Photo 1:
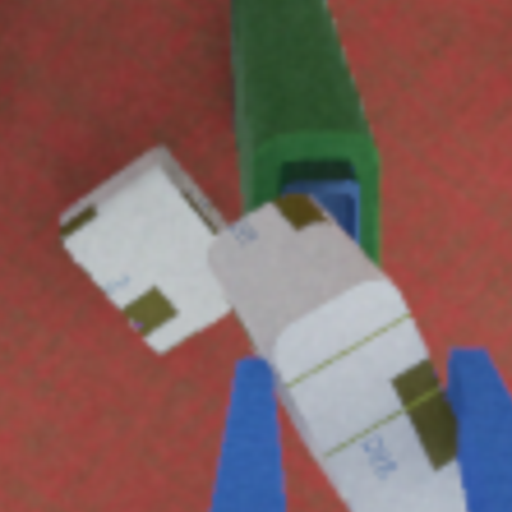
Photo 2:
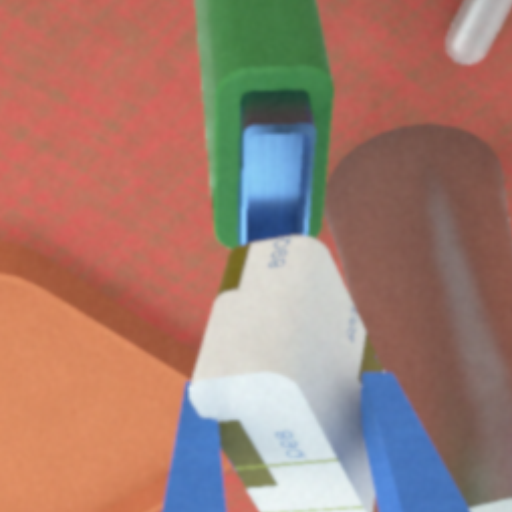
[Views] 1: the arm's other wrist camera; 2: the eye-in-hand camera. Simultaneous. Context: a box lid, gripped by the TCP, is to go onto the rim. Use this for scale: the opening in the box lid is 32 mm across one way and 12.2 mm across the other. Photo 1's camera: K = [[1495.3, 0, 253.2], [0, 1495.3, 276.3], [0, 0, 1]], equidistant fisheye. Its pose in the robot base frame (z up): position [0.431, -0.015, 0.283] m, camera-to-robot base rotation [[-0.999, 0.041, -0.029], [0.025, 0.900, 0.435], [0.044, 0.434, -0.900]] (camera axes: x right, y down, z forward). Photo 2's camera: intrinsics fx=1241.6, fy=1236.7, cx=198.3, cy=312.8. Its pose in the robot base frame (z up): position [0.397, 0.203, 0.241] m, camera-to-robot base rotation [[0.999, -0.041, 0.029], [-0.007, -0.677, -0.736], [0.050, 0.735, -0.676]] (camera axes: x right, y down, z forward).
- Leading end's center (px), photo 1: (308, 324)
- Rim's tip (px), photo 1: (322, 285)
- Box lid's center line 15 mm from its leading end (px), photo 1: (352, 381)
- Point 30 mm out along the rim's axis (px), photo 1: (343, 396)
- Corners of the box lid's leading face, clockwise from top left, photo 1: (195, 244), (306, 180), (409, 395), (310, 454)
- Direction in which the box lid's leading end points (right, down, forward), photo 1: [-0.30, -0.41, 0.86]
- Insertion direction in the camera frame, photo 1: [-0.04, -0.43, 0.90]
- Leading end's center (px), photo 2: (312, 324)
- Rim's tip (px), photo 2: (276, 202)
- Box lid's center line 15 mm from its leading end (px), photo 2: (295, 404)
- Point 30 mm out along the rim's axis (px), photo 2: (296, 350)
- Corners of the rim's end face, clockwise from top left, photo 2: (244, 125), (316, 123), (304, 270), (240, 272)
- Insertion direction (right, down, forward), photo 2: [-0.05, -0.74, 0.68]
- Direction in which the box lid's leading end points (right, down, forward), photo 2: [0.21, -0.72, 0.66]
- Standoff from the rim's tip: 2.09 cm
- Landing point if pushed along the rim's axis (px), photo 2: (297, 225)
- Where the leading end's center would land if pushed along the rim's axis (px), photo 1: (296, 252)
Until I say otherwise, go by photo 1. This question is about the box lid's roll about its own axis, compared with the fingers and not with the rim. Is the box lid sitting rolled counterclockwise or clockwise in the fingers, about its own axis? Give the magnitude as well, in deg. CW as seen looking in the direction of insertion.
Counterclockwise, 23 degrees
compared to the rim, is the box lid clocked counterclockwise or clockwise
counterclockwise
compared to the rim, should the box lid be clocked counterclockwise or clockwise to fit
clockwise
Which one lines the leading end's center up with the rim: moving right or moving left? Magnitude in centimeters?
Right, 0.26 cm
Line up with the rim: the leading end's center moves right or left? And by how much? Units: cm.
Right, 0.26 cm
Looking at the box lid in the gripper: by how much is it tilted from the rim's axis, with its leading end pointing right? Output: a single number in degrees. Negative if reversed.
-15
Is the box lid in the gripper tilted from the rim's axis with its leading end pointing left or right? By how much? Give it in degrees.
Left, 15 degrees
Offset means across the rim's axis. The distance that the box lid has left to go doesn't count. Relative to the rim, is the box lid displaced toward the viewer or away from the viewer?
Toward the viewer
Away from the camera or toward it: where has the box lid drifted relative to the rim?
Toward it
